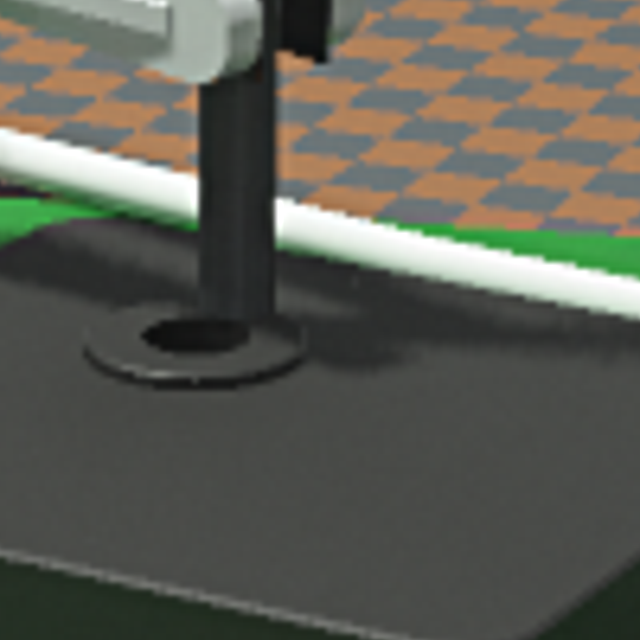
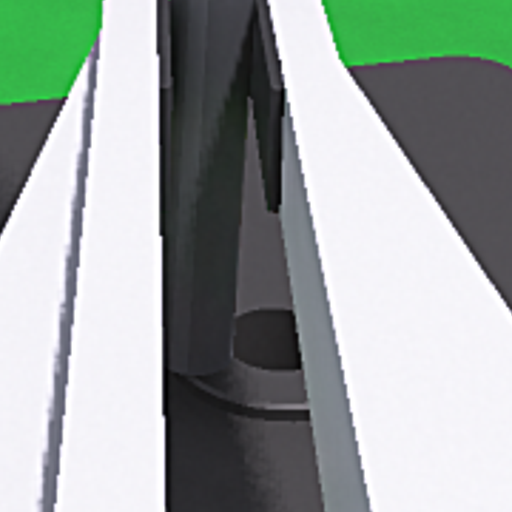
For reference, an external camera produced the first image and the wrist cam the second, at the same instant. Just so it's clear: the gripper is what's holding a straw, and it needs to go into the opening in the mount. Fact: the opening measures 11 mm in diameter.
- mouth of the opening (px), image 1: [196, 336]
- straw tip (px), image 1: [235, 305]
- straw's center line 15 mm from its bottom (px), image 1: [237, 166]
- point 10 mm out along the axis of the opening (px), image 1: [197, 241]
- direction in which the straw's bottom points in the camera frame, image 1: [-0.04, 0.97, 0.25]
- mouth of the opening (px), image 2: [277, 338]
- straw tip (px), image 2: [192, 352]
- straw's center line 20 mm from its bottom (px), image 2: [203, 169]
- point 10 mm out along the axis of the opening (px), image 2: [280, 251]
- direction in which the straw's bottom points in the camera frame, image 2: [-0.04, 0.95, 0.30]
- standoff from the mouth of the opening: 0 mm
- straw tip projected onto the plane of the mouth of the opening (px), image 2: [192, 355]
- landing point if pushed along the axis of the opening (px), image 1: [235, 308]
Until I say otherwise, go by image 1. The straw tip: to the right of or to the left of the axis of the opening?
right
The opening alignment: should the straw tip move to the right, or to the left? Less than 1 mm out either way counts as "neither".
left
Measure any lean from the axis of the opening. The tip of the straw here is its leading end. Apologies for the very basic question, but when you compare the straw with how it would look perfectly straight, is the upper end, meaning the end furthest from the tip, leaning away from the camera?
No
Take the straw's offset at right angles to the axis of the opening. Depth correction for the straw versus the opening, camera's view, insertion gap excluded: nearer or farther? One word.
nearer
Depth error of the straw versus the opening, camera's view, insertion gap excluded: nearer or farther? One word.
farther
